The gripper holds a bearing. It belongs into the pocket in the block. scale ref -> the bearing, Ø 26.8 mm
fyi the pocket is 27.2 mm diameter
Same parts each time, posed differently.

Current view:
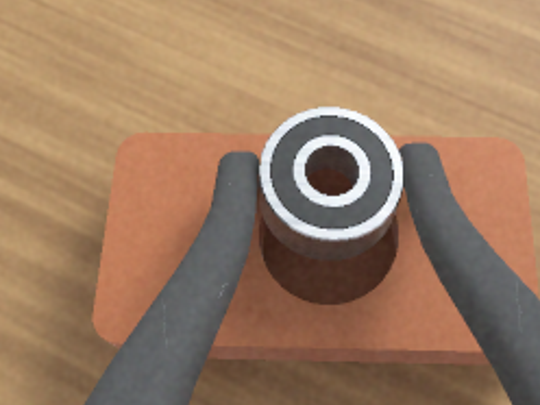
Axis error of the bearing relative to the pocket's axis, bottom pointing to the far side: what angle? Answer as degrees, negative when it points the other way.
-5

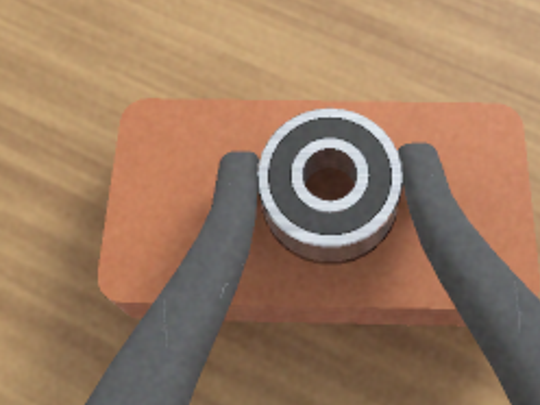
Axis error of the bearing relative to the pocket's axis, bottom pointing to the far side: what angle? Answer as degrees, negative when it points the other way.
0

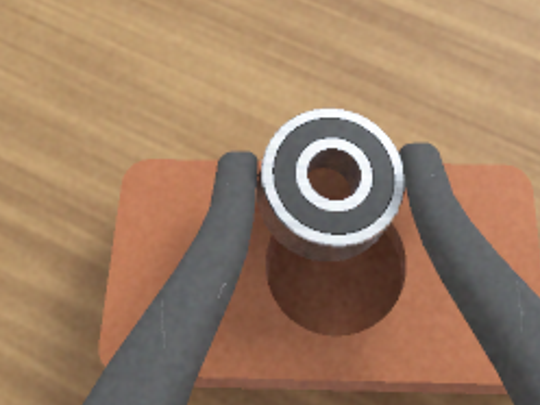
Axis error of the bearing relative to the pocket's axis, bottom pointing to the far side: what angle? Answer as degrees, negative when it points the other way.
-1

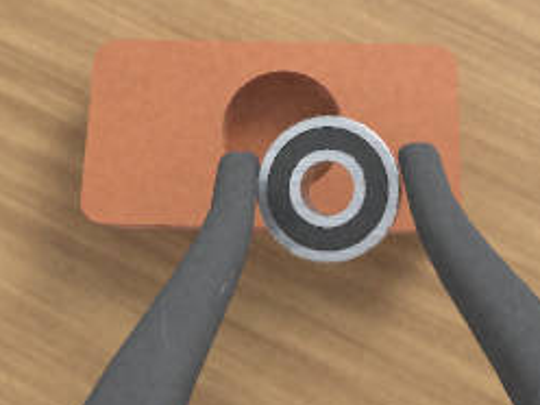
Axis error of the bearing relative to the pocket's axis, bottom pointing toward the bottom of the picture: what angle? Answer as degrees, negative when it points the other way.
-5

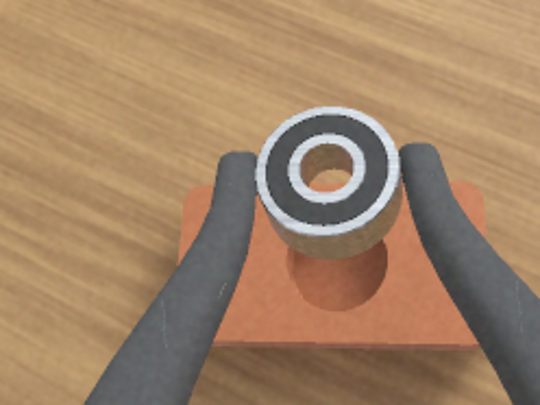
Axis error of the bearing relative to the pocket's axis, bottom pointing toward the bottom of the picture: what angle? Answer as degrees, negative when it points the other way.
11

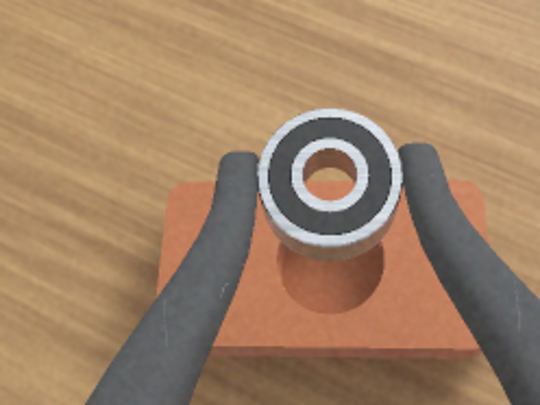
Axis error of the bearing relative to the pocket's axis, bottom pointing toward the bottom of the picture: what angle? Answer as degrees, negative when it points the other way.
0

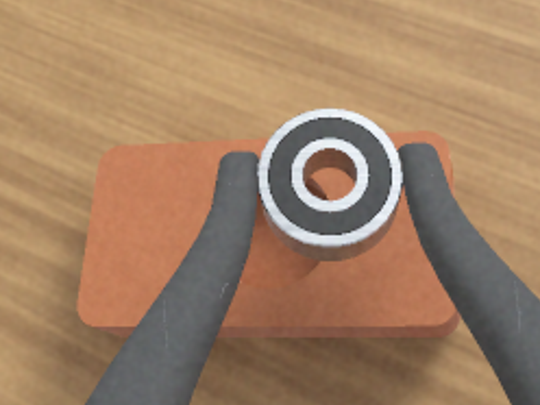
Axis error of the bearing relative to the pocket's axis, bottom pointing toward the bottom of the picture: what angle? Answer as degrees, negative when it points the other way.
1

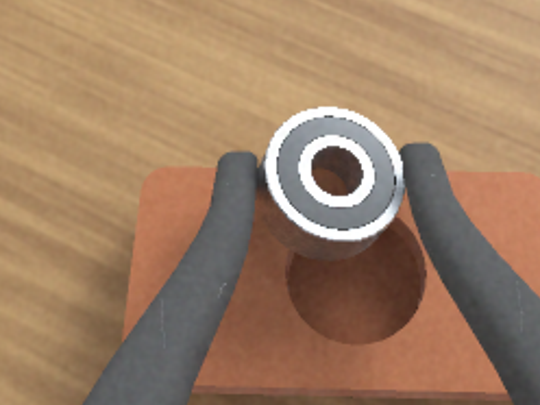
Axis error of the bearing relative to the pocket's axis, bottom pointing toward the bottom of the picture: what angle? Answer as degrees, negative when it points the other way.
6
